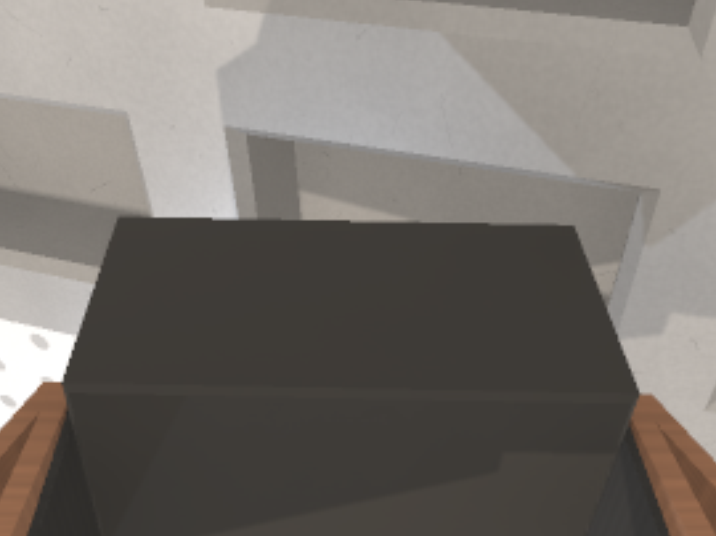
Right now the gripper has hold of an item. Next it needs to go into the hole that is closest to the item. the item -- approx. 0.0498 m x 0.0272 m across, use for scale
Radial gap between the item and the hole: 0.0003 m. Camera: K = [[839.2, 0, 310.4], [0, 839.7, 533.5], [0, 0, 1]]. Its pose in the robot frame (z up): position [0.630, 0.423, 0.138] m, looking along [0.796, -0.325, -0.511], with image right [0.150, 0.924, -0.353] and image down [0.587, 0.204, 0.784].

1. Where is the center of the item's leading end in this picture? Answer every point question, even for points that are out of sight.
(341, 324)

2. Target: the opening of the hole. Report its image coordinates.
(422, 264)

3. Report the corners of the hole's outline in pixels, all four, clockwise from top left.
(239, 142), (638, 202), (588, 376), (264, 309)

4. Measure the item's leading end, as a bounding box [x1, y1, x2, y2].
[125, 219, 565, 410]

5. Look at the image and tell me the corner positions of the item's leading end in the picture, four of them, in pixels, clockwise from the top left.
(125, 219), (565, 227), (519, 410), (155, 404)

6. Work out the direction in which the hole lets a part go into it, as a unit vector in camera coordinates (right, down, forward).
[0.35, -0.78, 0.51]

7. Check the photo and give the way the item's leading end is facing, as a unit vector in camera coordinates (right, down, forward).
[0.01, -0.74, 0.67]

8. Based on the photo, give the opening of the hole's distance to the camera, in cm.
12.1 cm

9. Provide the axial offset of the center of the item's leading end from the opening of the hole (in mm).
19 mm

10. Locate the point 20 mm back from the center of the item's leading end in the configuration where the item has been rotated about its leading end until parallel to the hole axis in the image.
(280, 444)

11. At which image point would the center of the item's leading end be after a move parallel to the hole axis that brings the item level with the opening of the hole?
(389, 229)

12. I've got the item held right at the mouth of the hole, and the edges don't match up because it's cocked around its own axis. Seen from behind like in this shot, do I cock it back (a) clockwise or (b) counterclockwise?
b

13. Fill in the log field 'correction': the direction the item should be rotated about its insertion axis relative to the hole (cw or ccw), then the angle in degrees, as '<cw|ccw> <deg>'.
ccw 3

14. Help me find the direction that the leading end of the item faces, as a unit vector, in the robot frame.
[0.10, -0.36, -0.93]

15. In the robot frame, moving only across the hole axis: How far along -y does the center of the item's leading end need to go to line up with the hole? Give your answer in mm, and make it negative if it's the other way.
-4

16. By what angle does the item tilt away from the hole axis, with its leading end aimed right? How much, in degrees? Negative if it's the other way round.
-16

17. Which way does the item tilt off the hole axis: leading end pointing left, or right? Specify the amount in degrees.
Left, 16°

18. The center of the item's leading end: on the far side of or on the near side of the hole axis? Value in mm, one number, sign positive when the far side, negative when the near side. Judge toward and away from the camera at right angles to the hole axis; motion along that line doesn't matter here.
-3

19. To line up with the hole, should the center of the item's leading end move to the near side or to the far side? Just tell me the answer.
Far side

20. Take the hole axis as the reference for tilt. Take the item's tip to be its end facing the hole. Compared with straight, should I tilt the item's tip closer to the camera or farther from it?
Closer to the camera.

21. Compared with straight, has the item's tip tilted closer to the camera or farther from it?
Farther from the camera.

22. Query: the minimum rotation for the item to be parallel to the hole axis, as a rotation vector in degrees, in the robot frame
[21, 6, 0]

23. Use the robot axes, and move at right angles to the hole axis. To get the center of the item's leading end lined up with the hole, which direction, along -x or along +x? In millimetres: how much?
+x, 5 mm
